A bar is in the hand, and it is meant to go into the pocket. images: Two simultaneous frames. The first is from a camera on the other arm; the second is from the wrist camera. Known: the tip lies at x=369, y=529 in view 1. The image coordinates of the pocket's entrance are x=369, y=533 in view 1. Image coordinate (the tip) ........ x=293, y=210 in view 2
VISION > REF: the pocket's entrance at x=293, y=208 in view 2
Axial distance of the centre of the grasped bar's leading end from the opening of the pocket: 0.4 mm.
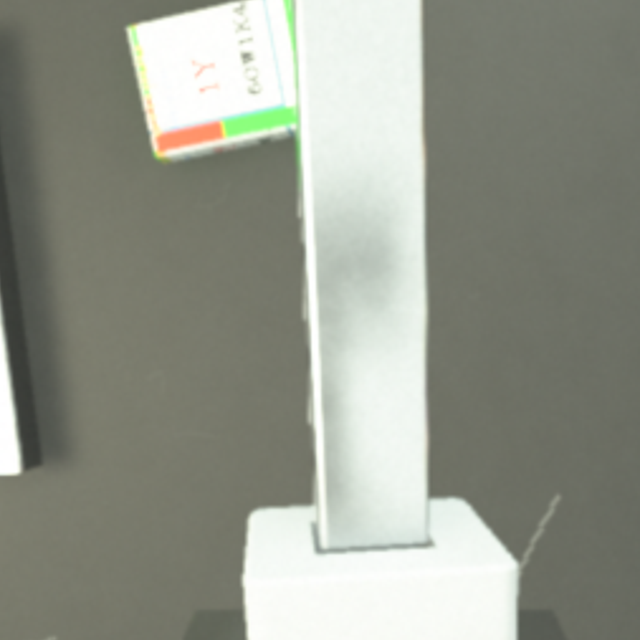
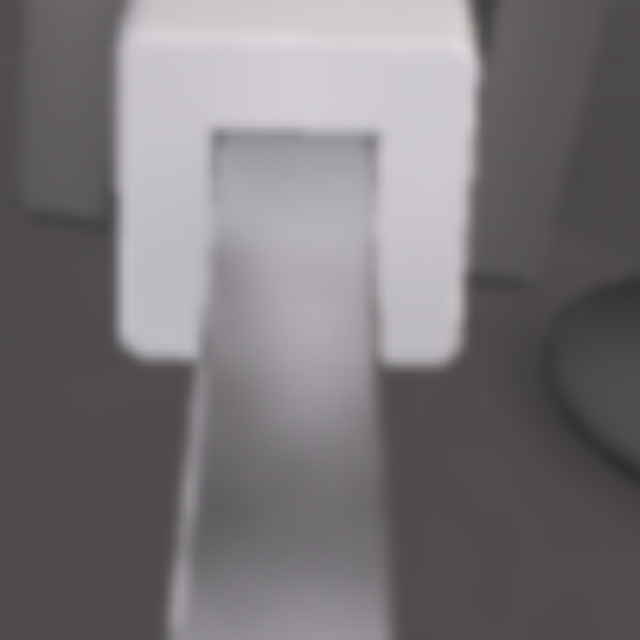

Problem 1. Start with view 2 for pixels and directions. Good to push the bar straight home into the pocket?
Yes. It's lined up and straight, so guide it straight in.
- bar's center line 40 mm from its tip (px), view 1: x=355, y=63
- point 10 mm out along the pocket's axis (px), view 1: x=366, y=430
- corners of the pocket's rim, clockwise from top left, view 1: x=309, y=521, x=417, y=515, x=437, y=547, x=314, y=555
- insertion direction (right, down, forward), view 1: [0.03, 0.96, 0.29]
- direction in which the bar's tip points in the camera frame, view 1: [0.03, 0.96, 0.29]
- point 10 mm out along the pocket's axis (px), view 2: x=292, y=269
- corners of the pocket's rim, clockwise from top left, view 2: x=211, y=127, x=379, y=131, x=372, y=286, x=210, y=282
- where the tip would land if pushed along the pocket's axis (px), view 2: x=293, y=208
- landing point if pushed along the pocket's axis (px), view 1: x=369, y=533
